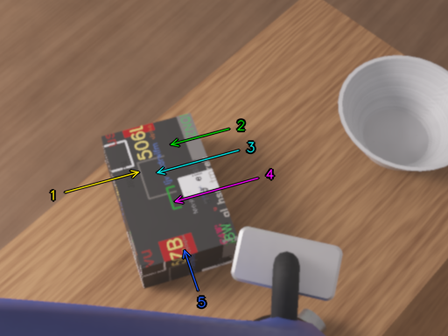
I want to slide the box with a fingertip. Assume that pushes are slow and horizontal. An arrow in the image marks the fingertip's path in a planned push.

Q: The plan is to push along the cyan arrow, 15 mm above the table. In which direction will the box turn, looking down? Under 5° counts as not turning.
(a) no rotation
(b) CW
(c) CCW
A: c
